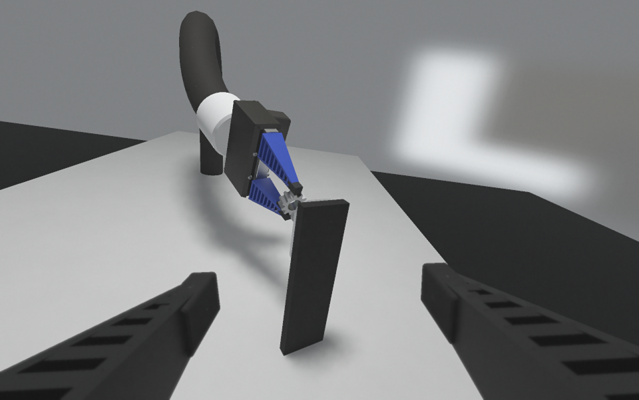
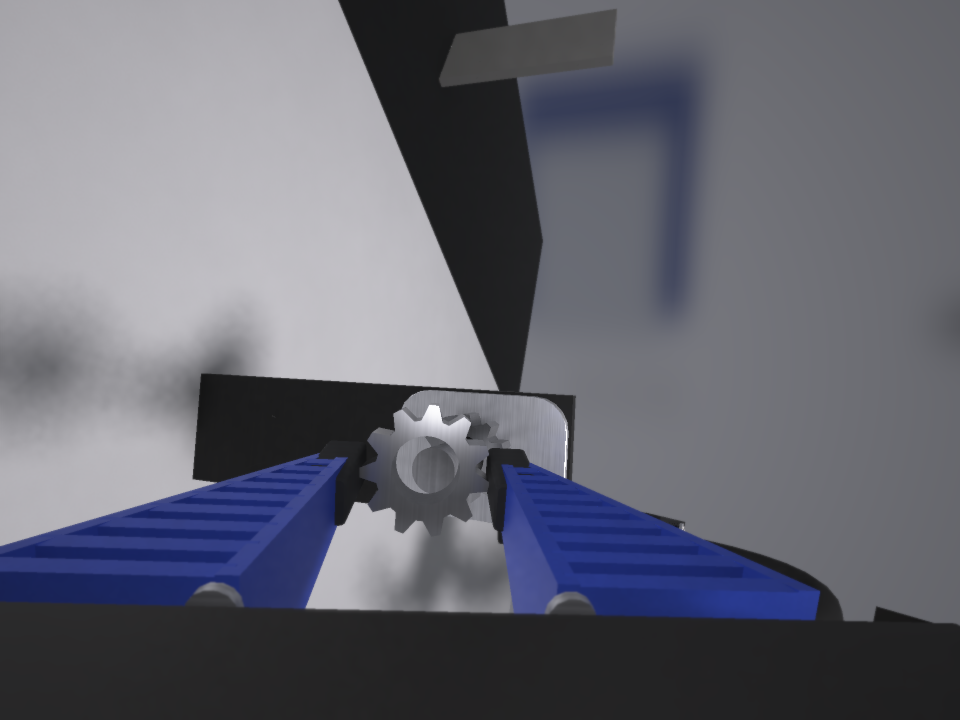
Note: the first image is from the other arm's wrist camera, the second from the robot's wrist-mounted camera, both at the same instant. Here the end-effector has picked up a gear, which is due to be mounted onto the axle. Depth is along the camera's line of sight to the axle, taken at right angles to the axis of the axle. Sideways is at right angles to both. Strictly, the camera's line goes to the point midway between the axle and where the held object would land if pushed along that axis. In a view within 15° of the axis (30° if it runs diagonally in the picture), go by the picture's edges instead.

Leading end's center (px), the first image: [294, 205]
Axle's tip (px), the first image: [296, 215]
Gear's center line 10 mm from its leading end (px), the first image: [291, 199]
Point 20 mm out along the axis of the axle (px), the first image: [288, 208]
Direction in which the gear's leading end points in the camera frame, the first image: [0.44, 0.68, -0.59]
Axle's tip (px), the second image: [433, 470]
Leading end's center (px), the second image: [427, 462]
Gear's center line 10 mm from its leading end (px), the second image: [425, 469]
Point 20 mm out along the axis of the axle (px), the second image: [402, 483]
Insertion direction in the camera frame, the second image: [0.28, 0.06, 0.96]
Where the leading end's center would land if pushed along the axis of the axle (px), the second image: [449, 454]
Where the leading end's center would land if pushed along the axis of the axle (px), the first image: [301, 211]
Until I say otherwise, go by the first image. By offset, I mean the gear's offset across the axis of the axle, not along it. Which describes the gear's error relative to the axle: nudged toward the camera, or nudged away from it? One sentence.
It's nudged away from the camera.
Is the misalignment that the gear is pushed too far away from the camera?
Yes
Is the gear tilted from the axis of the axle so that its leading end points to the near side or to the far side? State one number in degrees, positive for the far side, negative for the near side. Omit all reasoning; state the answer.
13.8
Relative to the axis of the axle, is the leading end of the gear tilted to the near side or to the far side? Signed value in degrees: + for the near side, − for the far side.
-13.8
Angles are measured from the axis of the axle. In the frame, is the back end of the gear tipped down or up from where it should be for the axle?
up
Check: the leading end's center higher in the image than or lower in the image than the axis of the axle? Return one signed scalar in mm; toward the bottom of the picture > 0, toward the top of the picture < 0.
-7
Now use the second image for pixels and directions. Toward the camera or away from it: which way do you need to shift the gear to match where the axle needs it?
Away
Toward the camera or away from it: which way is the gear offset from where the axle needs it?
Toward
